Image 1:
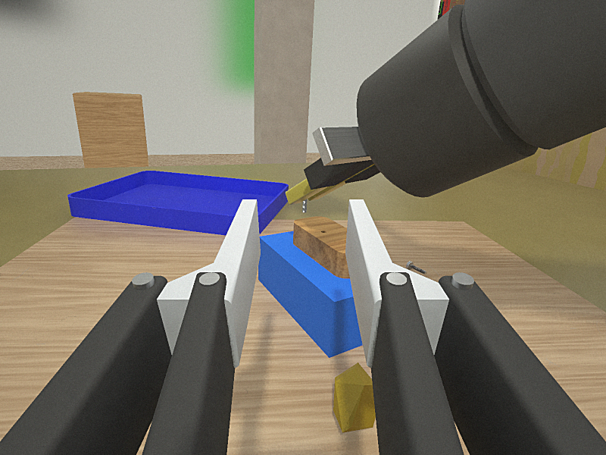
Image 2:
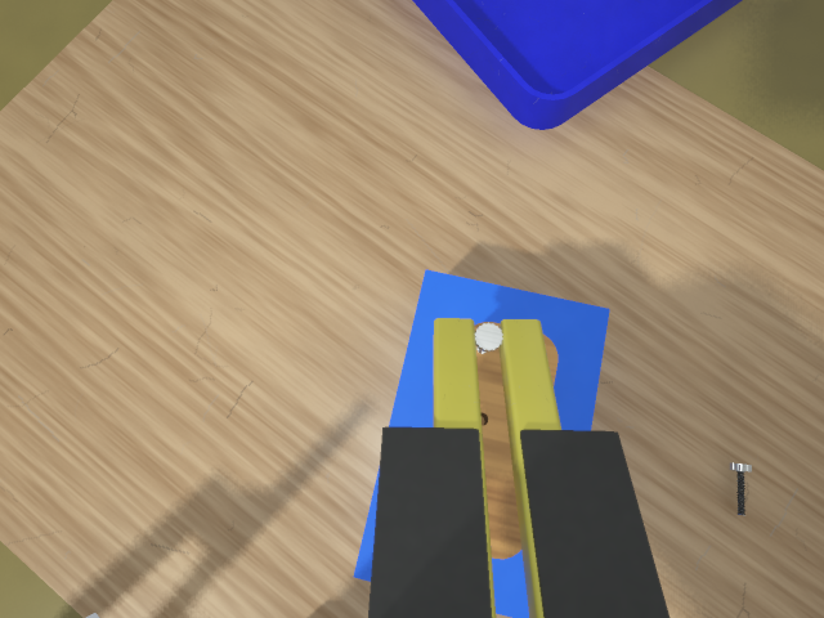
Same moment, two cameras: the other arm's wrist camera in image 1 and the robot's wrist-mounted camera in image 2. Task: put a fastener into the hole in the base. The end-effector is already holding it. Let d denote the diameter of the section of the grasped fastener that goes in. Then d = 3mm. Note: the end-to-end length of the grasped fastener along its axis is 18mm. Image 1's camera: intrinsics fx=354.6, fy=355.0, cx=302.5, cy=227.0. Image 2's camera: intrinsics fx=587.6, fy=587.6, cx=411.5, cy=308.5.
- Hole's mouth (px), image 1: (323, 231)
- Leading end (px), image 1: (304, 212)
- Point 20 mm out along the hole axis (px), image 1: (326, 202)
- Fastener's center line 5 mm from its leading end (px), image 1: (304, 205)
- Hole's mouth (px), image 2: (481, 419)
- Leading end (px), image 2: (482, 348)
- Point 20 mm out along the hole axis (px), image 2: (489, 414)
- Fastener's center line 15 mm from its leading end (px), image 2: (487, 338)
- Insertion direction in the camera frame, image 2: [0.02, 0.24, 0.97]
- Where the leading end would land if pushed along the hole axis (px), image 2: (479, 353)
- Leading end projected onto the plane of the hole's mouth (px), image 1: (303, 223)

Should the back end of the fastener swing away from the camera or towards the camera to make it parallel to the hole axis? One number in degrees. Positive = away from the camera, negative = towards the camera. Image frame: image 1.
0

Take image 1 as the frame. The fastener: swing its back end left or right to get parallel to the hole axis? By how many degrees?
0°

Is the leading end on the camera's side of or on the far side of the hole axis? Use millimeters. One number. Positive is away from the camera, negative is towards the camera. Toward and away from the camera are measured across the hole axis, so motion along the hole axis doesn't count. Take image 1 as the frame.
13.1

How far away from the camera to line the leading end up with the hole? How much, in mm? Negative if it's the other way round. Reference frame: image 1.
-13.1
